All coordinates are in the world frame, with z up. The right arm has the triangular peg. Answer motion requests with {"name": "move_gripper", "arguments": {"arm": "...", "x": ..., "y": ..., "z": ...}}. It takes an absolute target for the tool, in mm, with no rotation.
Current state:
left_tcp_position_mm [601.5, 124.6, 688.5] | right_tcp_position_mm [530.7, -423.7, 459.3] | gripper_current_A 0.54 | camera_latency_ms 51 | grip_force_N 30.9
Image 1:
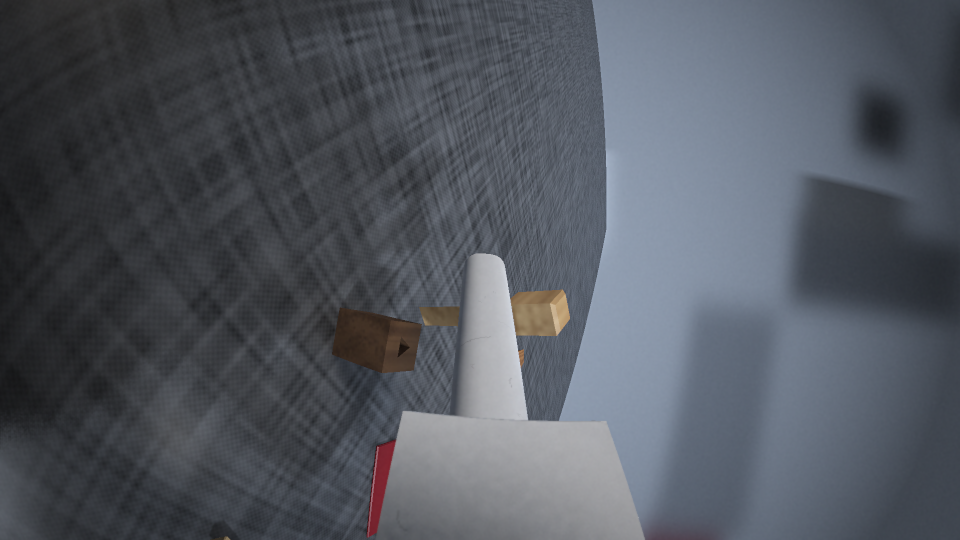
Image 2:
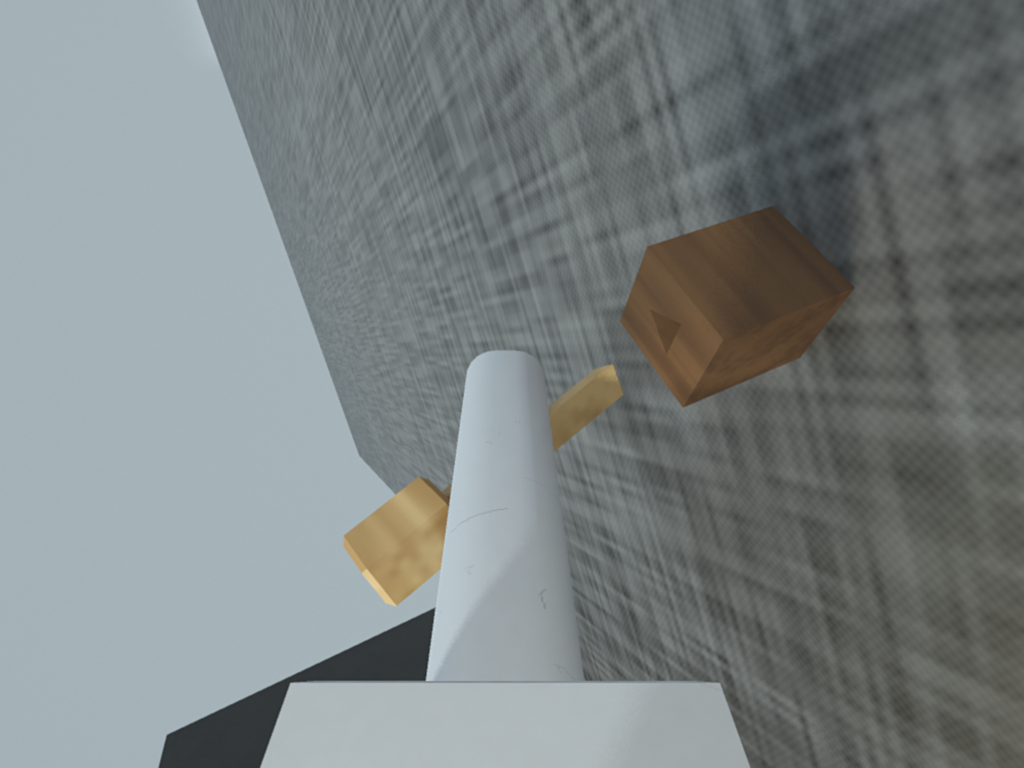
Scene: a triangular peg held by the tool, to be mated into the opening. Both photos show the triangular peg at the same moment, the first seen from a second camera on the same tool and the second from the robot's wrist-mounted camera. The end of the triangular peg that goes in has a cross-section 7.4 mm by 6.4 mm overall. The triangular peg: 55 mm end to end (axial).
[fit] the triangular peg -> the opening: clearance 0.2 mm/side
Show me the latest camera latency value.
51 ms

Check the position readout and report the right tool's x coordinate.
530.7 mm

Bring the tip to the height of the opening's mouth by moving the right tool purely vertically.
{"name": "move_gripper", "arguments": {"arm": "right", "x": 530.7, "y": -423.7, "z": 454.0}}
